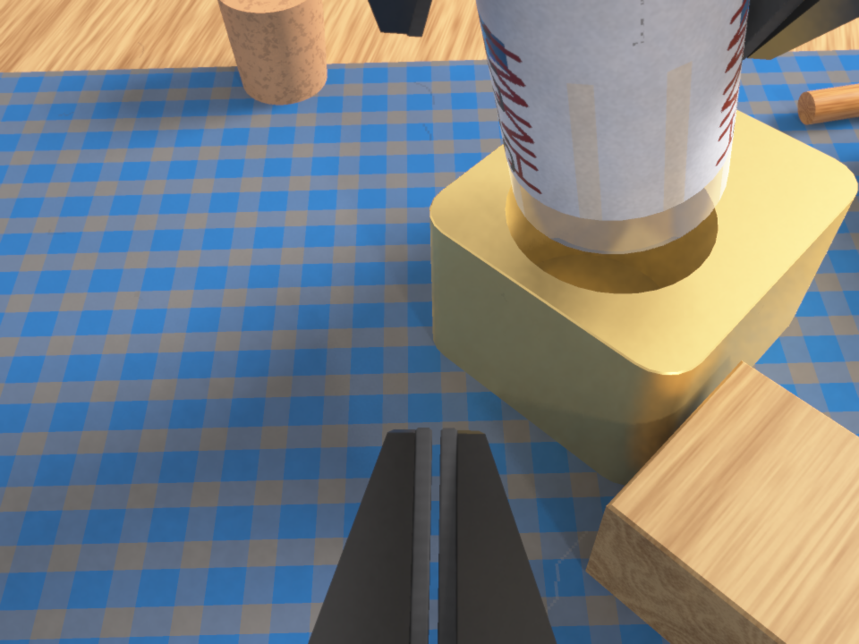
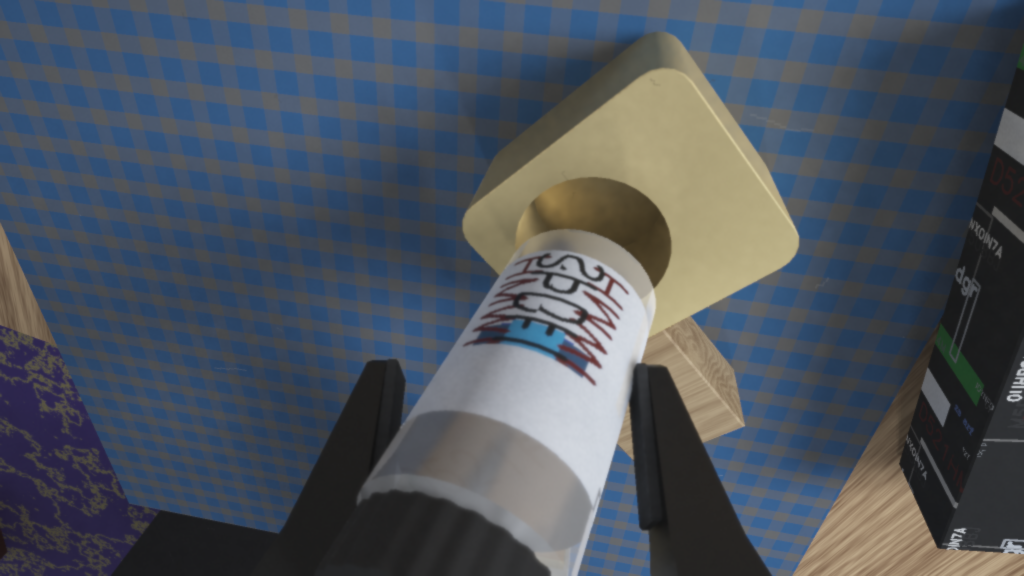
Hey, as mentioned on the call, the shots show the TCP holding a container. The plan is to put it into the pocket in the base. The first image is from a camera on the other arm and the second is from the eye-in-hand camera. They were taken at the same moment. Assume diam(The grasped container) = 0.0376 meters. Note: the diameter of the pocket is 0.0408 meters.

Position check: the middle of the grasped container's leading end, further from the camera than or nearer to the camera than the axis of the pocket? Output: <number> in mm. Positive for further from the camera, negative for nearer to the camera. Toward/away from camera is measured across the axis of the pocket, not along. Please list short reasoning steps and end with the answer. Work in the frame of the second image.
The second image: leading end at (580, 290), pocket at (591, 249)
The first image: leading end at (617, 175), pocket at (610, 212)
Let g be the gap along the axis, d the offset away from the second image's camera, and s the offset to the right in the second image
s ≈ -1.5 mm
In the second image it looks 10.4 mm out along the axis: 0.49 g + 0.87 d + 0.01 s = 10.4
In the first image it looks 6.7 mm out along the axis: 0.71 g - 0.67 d + 0.21 s = 6.7
Solving: g = 13.8 mm, d = 4.2 mm
Answer: 4.2

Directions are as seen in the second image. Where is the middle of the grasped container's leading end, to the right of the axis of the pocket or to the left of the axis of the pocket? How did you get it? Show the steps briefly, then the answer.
Leading end at (580, 290), pocket at (591, 249)
Gap along the axis ≈ 13.8 mm
Pushed straight in, it lands at (584, 262)
Its miss has a component of 5.5 px to the left
Scale that way ≈ 3.8 px/mm
Offset = 5.5 / 3.8 = 1.4 mm
Answer: Left

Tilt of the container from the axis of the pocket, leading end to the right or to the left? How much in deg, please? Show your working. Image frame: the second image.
Leading end at (580, 290)
50 mm back along its center line: (508, 444)
If it were straight, that would be at (560, 441)
The difference has a component of 51.1 px to the left
At about 5.42 px/mm, that's 51.1 / 5.42 = 9.4 mm
Its back end leans asin(9.4 / 50) = 11° that way, so its leading end points to the right
Answer: 11° right

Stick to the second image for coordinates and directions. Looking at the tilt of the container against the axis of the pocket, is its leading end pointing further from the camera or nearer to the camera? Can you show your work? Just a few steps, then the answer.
If it were straight, the container would be seen about 34° from end-on
It's seen about 40° from end-on
Its back end leans 40 - 34 = 6° further from the camera, so its leading end points nearer to the camera
Answer: Nearer

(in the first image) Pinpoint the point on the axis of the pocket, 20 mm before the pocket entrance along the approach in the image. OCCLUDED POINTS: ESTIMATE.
(626, 132)

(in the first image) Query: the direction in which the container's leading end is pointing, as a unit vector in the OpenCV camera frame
[0.20, 0.52, 0.83]

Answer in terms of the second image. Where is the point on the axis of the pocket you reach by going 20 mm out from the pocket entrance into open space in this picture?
(586, 291)

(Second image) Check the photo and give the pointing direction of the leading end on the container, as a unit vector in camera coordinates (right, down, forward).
[0.35, -0.58, 0.74]

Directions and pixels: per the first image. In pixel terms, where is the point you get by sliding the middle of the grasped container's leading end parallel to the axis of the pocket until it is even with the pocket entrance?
(606, 228)

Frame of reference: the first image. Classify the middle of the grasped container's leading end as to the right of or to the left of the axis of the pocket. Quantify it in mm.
0.1 mm left
